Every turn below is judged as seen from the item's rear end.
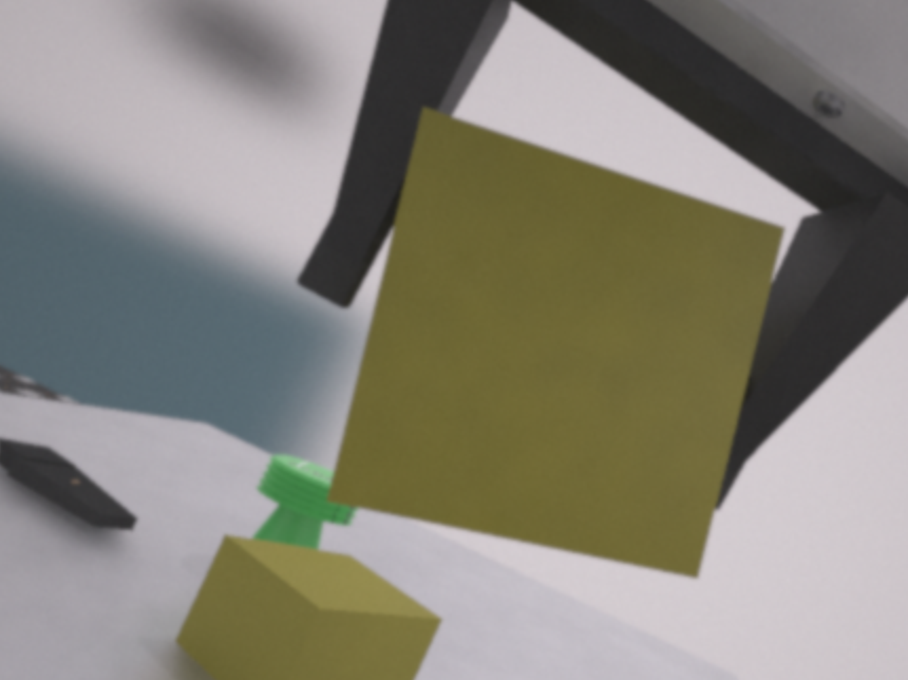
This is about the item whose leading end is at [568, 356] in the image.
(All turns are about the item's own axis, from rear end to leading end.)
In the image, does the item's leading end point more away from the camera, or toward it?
Toward

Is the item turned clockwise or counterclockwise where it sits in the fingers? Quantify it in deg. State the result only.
Clockwise, 14°

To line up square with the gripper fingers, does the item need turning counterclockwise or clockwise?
Counterclockwise
